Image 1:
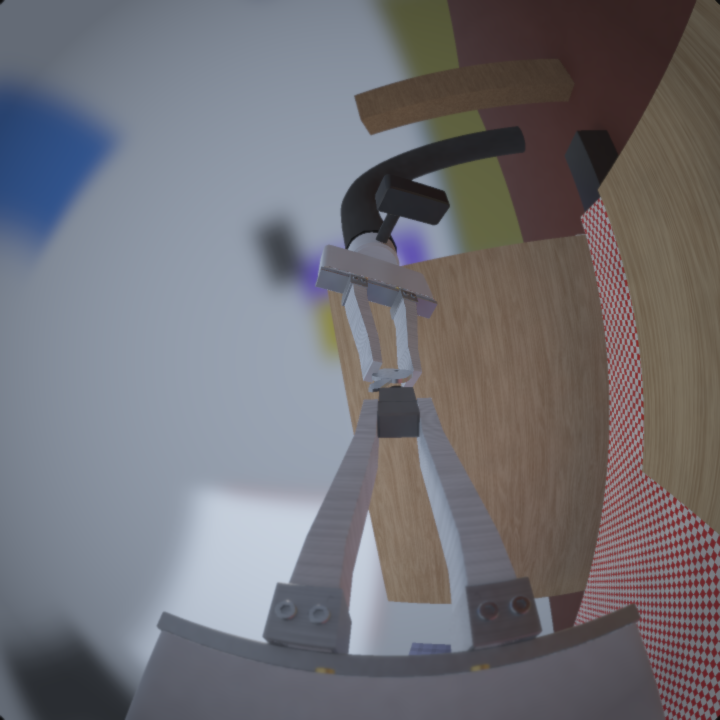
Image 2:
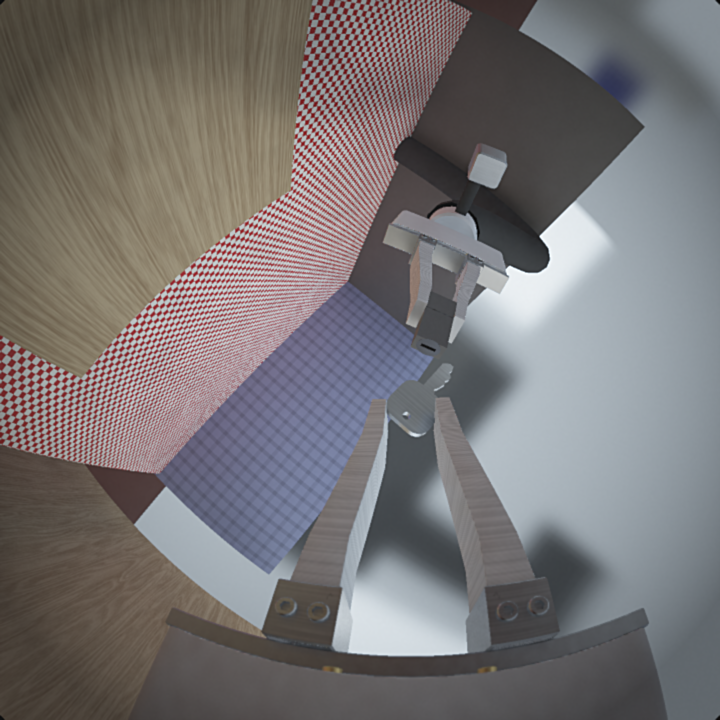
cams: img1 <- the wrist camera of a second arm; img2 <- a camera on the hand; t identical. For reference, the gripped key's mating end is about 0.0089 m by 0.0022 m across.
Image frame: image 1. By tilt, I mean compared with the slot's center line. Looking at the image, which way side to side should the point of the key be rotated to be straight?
Right
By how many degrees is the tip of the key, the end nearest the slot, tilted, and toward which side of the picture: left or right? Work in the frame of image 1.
22° to the left
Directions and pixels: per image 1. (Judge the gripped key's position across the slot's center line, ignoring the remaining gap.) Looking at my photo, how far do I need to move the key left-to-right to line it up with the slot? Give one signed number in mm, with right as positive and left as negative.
+16 mm
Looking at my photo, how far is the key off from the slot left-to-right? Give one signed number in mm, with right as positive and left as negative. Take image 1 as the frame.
-16 mm
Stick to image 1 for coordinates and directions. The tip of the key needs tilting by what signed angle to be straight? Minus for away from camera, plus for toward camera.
+3°
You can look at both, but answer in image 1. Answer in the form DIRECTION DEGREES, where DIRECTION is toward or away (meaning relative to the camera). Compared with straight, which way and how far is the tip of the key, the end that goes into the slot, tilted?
away 3
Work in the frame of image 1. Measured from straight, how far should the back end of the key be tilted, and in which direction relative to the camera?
3°, away from the camera
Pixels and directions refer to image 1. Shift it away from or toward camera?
Away
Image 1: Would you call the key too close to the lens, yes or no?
Yes
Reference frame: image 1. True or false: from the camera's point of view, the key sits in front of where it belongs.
True
